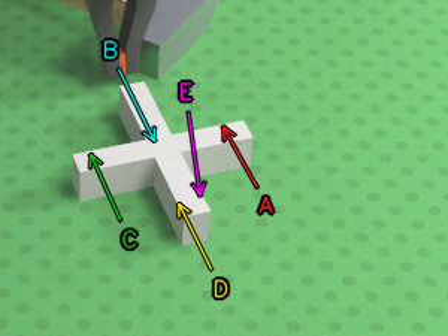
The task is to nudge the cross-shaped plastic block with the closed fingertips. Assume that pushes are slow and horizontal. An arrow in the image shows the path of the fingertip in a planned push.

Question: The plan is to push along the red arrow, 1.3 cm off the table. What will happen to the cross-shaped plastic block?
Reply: It slides, and turns counterclockwise by about 30° (seen from above).
